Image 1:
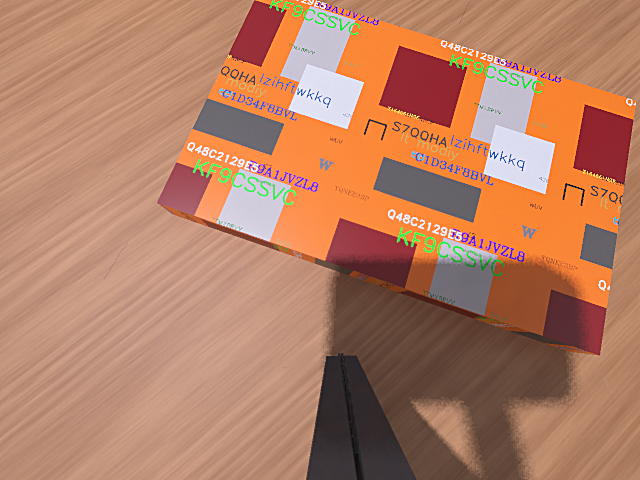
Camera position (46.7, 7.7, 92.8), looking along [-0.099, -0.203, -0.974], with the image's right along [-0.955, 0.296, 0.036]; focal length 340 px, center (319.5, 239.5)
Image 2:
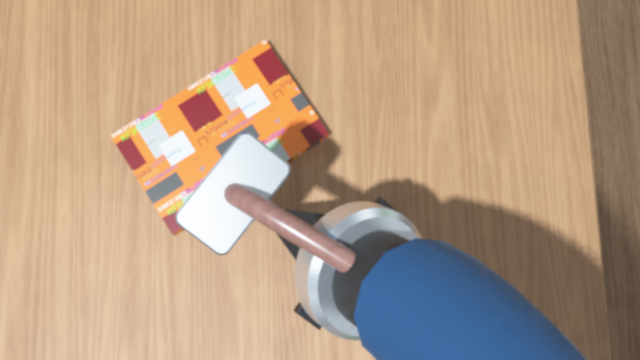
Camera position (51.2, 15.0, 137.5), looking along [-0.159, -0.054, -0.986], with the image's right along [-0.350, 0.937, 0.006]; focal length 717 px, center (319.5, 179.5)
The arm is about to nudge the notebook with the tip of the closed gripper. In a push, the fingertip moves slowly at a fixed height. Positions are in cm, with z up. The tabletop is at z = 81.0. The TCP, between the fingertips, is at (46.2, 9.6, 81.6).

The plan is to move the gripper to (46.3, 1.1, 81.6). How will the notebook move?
It slides, and turns clockwise by about 25° (seen from above).
